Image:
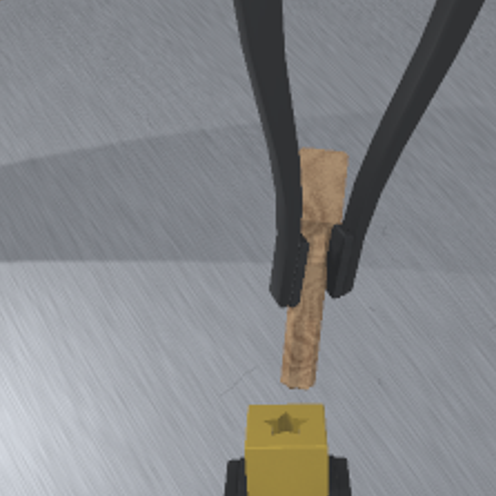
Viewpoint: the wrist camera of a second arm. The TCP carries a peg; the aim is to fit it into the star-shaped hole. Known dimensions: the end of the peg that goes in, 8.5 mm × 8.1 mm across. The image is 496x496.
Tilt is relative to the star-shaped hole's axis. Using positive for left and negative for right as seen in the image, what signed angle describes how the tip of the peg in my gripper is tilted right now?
7°

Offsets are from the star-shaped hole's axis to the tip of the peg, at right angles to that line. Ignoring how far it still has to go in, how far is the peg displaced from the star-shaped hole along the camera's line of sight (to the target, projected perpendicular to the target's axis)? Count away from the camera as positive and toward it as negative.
+14.2 mm

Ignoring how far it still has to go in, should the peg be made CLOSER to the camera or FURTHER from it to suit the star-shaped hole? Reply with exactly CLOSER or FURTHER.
CLOSER

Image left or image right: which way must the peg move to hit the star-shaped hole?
Image left

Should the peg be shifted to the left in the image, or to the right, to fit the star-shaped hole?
It should be shifted to the left.

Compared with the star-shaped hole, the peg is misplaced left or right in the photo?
Right

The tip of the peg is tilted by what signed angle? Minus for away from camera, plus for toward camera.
+16°

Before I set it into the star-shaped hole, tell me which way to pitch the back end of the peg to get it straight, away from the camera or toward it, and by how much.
Toward the camera by 16°
